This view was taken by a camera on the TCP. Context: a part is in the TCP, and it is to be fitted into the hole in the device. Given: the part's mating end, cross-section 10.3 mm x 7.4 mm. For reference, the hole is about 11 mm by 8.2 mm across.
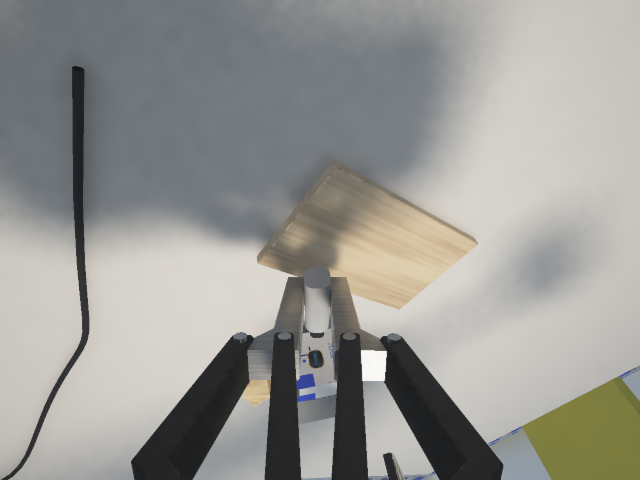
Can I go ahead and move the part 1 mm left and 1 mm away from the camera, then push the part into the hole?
Not yet. Twist the part 12° counterclockwise, as seen from its rear end. Then make that move, and push it straight in.

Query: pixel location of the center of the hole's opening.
(315, 359)

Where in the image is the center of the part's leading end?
(317, 329)

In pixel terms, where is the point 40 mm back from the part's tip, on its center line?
(317, 281)

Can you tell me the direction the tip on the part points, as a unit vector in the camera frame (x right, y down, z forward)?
[0.00, 0.71, 0.70]

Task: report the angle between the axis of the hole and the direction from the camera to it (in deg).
28°

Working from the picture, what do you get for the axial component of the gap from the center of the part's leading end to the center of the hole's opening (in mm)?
32 mm

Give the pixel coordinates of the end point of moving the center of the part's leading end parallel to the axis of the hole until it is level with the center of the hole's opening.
(316, 359)

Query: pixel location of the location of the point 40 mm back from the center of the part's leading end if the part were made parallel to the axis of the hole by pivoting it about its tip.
(317, 281)
